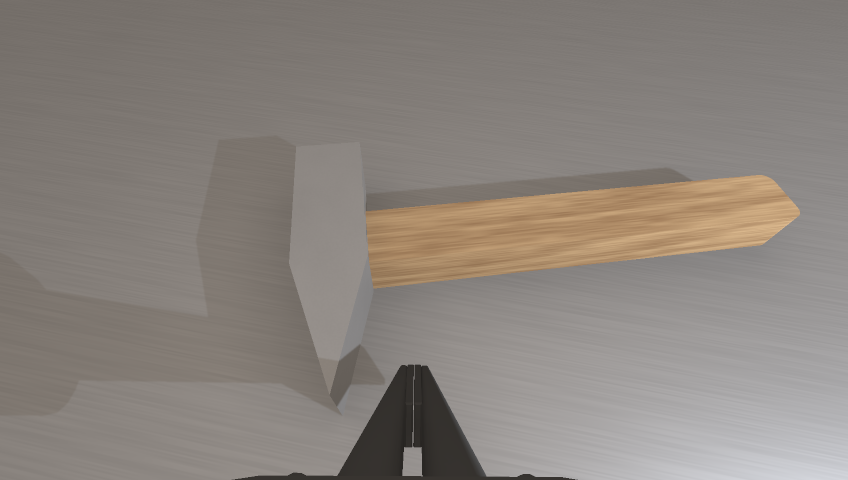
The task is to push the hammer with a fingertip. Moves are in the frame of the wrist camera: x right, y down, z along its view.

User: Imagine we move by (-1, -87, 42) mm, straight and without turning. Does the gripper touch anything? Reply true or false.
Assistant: true

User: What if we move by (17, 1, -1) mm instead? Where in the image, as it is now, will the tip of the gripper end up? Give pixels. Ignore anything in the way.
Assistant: (460, 384)
